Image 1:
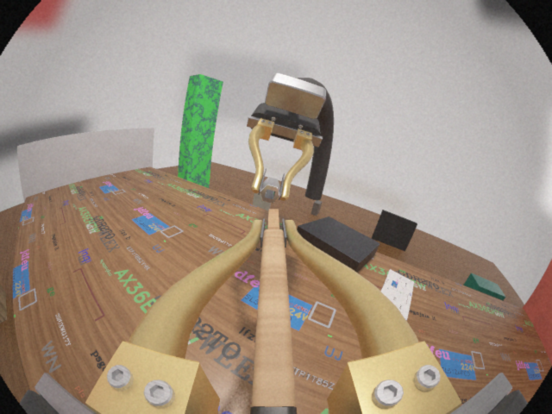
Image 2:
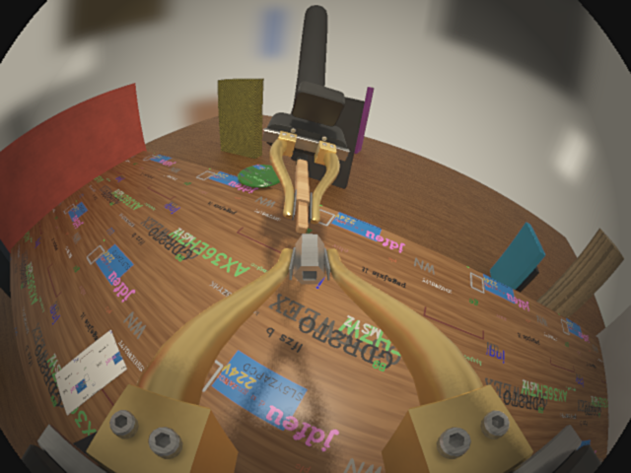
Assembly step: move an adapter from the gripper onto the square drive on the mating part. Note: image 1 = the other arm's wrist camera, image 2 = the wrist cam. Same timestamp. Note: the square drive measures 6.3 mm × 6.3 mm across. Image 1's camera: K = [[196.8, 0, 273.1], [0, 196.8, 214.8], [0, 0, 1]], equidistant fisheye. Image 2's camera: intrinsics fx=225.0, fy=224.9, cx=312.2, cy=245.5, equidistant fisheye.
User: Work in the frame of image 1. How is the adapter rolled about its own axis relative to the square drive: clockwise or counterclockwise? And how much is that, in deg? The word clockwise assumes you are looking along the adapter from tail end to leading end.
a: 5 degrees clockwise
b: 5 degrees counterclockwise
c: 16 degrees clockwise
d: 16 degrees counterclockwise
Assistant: d
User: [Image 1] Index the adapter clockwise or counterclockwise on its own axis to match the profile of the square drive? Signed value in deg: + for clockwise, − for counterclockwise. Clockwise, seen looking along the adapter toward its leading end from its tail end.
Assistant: 16
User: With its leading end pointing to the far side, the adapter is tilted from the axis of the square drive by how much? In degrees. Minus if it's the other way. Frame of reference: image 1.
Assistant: -1
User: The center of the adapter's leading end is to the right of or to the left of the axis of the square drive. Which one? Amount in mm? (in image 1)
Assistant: 2.8 mm left
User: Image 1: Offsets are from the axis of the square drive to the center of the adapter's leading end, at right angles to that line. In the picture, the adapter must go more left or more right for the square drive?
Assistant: More right
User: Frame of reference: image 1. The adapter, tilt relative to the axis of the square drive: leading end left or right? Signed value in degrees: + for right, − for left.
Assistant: -2
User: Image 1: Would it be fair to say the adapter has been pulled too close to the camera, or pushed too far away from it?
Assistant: pulled
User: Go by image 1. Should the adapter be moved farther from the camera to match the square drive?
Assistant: Yes
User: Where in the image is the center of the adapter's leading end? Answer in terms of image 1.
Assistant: (270, 194)
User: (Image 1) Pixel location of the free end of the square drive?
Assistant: (273, 212)
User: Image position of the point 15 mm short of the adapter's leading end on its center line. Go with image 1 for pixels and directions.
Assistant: (270, 188)
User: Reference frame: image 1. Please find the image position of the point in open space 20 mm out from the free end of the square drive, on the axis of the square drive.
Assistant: (273, 201)
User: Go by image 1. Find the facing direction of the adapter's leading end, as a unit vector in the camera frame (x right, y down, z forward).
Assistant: [-0.03, 0.43, -0.90]
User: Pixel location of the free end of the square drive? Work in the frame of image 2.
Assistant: (301, 230)
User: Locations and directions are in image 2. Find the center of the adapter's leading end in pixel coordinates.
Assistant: (309, 243)
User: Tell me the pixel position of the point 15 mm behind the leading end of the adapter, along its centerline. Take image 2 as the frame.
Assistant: (309, 263)
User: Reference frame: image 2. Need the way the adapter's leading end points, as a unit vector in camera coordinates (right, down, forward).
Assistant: [-0.01, -0.67, 0.74]
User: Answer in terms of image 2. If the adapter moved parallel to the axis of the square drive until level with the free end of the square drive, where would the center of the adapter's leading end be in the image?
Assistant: (308, 223)
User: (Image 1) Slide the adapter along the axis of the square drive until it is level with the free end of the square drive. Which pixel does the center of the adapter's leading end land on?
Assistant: (269, 204)
